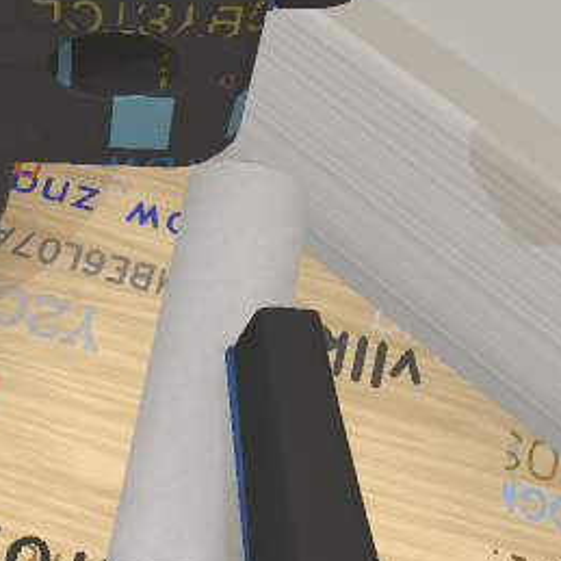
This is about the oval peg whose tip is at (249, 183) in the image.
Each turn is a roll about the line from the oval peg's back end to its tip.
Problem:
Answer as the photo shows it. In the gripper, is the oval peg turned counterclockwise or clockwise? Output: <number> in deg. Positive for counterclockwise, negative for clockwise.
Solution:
10
